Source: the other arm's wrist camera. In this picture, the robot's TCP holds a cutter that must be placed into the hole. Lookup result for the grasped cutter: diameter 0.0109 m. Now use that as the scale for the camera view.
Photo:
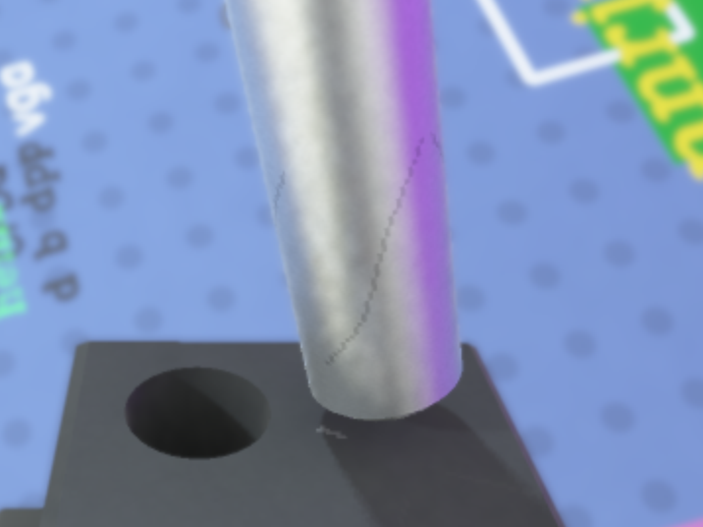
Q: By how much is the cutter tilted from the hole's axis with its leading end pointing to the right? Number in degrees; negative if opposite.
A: 16
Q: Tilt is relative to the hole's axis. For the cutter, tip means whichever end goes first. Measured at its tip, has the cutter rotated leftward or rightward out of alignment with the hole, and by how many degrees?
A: Rightward, 16°
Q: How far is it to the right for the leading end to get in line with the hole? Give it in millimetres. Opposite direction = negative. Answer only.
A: -14
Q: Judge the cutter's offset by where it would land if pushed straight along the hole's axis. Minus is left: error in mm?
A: 14 mm
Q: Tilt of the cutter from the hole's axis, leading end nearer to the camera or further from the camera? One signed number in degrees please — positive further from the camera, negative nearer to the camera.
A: -1
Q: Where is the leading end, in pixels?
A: (385, 384)
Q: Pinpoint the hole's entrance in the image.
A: (197, 409)
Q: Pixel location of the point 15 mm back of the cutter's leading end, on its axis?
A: (356, 193)
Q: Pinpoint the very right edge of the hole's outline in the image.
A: (270, 417)
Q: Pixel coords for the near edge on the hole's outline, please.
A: (185, 458)
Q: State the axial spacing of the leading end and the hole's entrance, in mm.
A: 4
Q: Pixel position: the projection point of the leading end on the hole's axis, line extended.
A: (198, 370)
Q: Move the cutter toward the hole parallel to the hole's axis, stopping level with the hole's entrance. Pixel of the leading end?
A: (377, 423)
